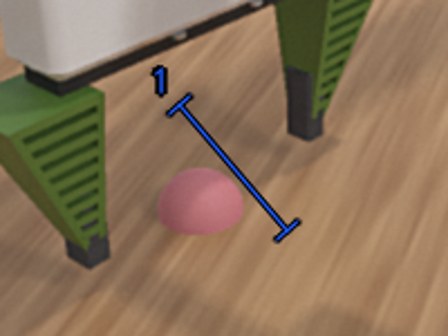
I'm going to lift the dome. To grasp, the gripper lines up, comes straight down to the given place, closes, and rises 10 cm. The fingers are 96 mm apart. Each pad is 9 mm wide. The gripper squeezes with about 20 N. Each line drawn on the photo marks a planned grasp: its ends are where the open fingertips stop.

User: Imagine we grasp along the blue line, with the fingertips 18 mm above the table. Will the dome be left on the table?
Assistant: Yes.
